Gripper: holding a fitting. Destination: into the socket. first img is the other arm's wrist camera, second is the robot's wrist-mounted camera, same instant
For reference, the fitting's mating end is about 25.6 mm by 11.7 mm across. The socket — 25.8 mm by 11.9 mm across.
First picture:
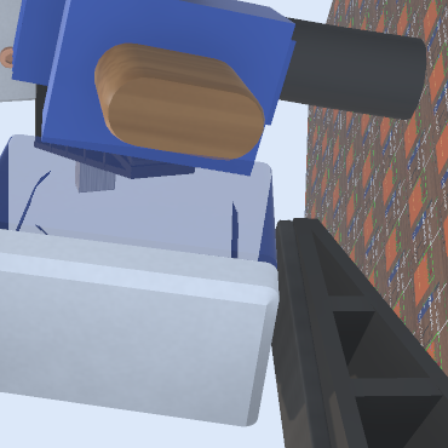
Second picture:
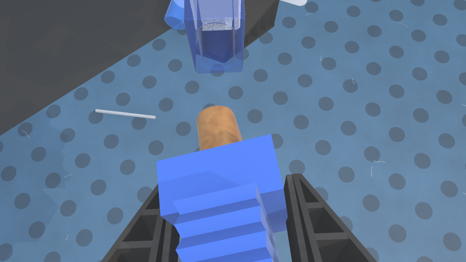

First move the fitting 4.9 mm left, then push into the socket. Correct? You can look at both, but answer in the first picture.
No. Tilt the fitting's rear end 13 degrees right and 8 degrees to the near side, pivoting on its tip. Roll it 9 degrees clockwise, as seen from its rear end. Then make that move, and guide it straight in.

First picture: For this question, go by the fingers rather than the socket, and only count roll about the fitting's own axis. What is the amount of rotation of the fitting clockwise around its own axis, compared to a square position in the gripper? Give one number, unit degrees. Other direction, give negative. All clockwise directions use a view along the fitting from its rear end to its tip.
-10
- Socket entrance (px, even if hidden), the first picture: (134, 209)
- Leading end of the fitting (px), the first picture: (186, 119)
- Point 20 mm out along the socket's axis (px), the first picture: (150, 134)
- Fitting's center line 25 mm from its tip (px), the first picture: (160, 70)
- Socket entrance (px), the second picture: (217, 49)
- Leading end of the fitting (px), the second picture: (220, 127)
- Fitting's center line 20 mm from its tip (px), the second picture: (229, 184)
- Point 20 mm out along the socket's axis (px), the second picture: (218, 104)
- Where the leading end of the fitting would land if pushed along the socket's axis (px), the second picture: (218, 57)
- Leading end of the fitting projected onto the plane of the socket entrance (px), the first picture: (173, 214)
